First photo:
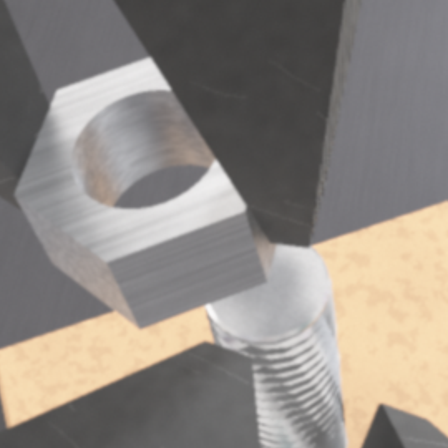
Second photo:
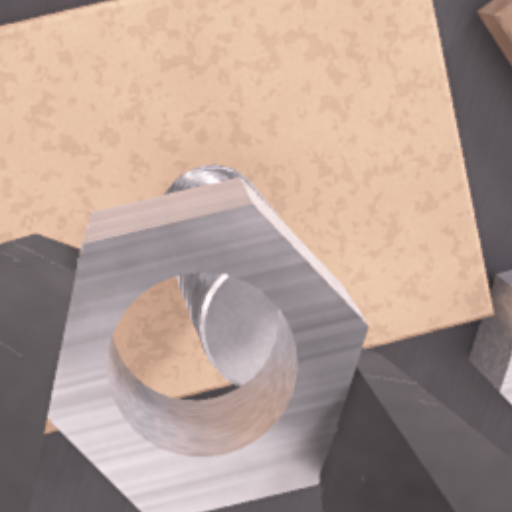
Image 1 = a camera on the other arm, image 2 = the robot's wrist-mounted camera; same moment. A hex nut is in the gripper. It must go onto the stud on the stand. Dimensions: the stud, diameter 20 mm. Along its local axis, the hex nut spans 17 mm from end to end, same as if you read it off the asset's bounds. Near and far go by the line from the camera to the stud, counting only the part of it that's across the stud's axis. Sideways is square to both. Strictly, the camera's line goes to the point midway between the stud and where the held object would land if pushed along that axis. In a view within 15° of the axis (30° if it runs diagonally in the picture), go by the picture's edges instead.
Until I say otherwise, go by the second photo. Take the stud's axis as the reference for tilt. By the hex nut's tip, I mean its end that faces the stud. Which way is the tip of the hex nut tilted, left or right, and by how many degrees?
Right, 3 degrees

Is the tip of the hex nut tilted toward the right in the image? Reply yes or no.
yes

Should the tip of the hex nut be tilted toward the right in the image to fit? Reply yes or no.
no

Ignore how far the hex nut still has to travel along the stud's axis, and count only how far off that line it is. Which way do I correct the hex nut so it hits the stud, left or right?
right

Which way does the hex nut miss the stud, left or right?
left

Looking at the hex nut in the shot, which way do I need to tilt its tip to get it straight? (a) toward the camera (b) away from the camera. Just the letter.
a

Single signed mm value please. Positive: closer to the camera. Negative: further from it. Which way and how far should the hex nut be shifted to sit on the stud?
-9.6

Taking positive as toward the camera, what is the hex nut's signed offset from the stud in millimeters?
+9.6 mm

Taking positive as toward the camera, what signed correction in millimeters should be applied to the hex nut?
-9.6 mm
